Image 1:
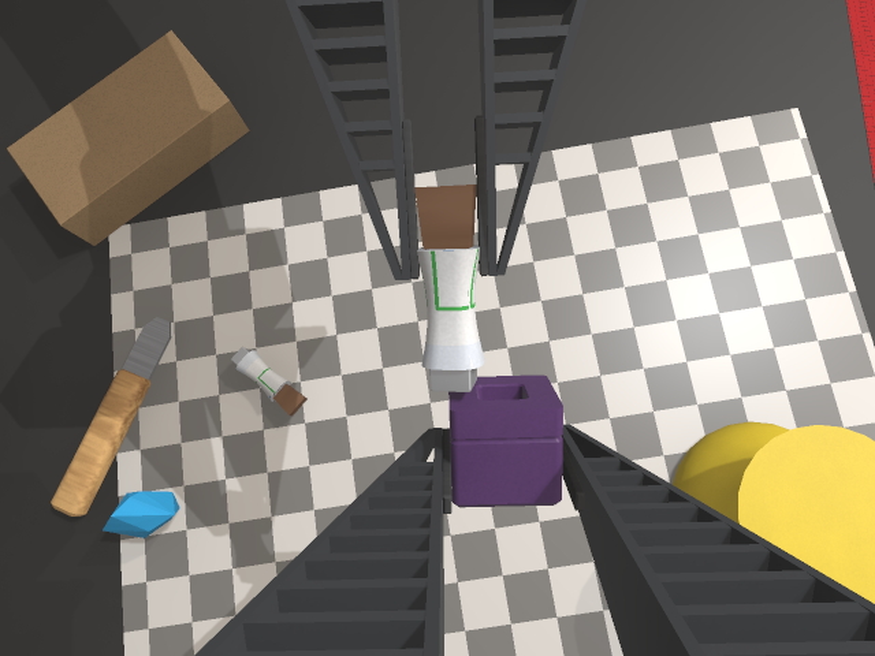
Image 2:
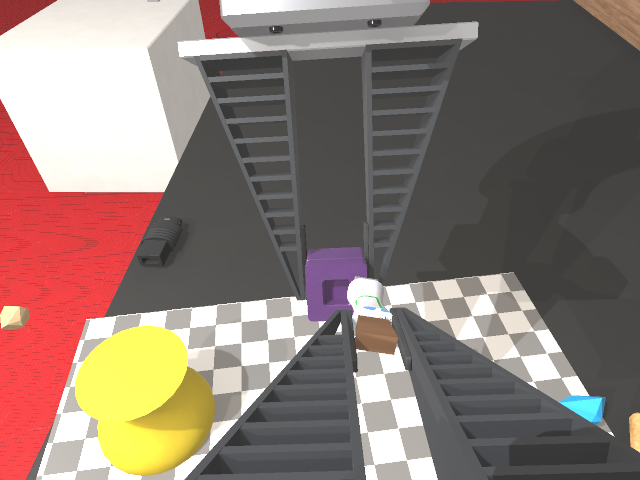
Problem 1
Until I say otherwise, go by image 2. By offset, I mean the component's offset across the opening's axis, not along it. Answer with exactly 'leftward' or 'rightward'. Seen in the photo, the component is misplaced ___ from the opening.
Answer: rightward

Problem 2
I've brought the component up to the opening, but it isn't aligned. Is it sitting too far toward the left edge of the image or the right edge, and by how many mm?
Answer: The right edge, 11 mm

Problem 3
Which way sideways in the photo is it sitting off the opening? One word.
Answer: right

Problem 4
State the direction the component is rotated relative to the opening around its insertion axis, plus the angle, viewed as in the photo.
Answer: clockwise, 12°

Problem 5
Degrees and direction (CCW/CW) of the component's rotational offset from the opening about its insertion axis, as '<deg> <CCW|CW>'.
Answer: 12 CW

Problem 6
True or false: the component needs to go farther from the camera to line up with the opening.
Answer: True

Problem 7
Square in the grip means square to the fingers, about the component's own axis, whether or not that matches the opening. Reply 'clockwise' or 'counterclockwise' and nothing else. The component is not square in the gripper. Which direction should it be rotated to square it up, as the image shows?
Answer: counterclockwise
